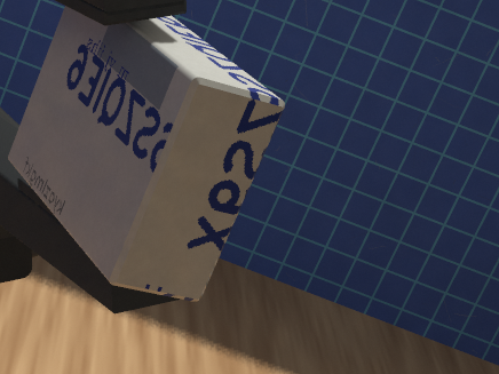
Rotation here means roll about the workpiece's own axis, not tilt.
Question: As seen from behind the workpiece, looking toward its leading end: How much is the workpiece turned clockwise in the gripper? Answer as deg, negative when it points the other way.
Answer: -22
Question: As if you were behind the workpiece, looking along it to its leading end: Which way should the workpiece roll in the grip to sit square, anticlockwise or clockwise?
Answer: Clockwise
